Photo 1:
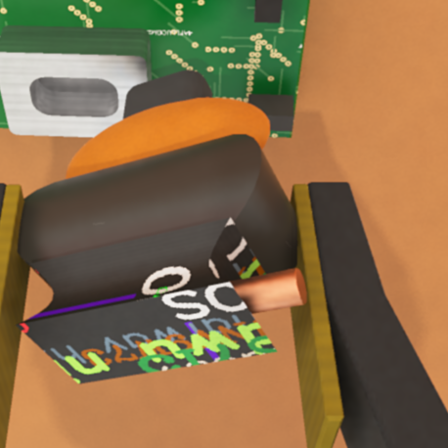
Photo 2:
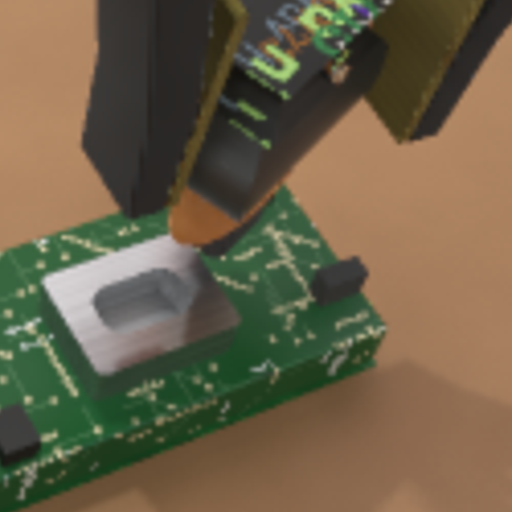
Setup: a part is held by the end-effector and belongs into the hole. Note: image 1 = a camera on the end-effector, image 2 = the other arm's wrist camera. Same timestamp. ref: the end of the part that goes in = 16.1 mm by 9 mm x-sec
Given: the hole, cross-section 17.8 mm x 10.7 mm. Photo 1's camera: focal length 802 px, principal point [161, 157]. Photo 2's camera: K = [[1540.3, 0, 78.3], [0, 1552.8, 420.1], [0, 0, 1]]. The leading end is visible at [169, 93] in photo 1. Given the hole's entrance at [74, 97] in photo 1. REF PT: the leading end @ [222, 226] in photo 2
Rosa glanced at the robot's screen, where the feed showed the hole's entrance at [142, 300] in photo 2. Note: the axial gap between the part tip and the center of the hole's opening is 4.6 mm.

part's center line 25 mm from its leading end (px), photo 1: [159, 194]
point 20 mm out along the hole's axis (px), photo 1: [58, 171]
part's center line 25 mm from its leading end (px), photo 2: [255, 131]
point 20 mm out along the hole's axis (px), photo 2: [163, 229]
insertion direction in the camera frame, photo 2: [-0.14, 0.52, 0.84]
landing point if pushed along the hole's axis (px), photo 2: [216, 242]
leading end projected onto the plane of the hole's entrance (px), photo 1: [170, 77]
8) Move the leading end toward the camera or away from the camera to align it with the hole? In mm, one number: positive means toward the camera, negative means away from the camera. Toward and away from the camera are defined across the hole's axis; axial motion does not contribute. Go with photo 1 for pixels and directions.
-9
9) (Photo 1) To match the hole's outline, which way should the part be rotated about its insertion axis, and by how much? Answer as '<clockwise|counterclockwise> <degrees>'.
clockwise 24
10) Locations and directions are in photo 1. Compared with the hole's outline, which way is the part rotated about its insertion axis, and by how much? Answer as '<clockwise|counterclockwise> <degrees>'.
counterclockwise 24
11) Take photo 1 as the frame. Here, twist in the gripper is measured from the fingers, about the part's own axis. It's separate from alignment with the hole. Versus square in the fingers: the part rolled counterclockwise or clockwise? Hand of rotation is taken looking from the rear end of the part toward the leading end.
counterclockwise
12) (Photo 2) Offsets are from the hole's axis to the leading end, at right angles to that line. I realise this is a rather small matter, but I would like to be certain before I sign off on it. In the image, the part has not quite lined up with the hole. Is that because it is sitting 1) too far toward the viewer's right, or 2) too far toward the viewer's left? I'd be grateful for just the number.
1
